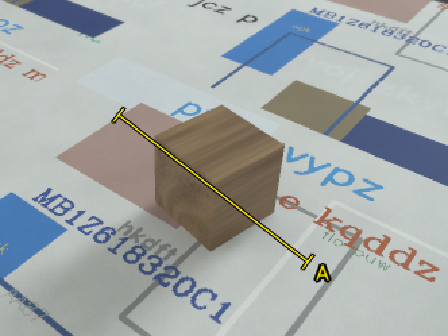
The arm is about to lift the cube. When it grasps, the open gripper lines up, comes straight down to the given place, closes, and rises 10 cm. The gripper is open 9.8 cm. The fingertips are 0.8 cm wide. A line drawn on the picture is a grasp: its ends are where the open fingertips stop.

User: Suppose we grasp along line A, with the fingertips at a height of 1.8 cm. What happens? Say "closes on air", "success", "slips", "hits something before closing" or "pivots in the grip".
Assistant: success
